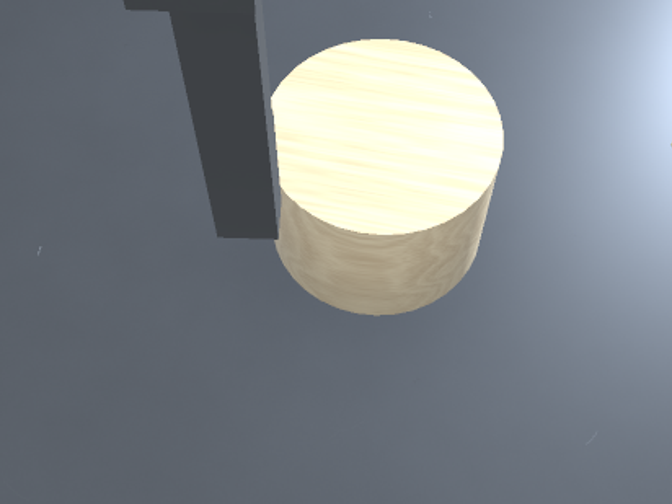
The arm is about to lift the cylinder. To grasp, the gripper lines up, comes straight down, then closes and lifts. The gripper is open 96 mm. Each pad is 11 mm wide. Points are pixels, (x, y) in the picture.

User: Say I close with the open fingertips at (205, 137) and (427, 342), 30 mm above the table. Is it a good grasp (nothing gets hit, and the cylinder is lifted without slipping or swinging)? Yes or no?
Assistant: No
